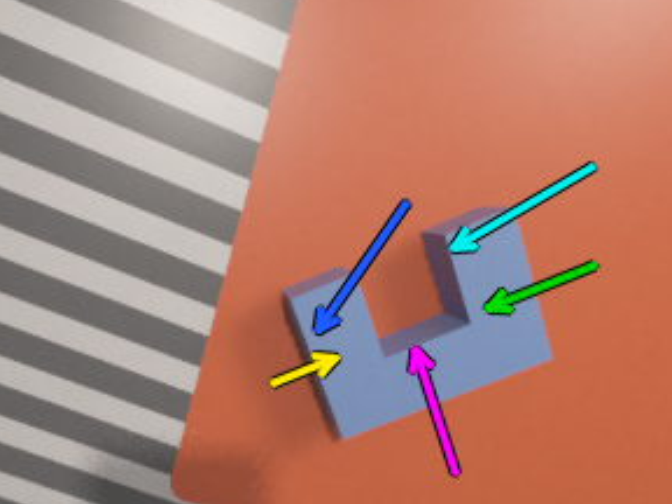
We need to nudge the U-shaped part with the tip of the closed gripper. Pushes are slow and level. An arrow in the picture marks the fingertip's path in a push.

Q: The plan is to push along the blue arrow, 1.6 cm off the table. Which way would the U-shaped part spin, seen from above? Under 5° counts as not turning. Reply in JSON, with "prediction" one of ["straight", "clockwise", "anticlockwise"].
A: {"prediction": "anticlockwise"}
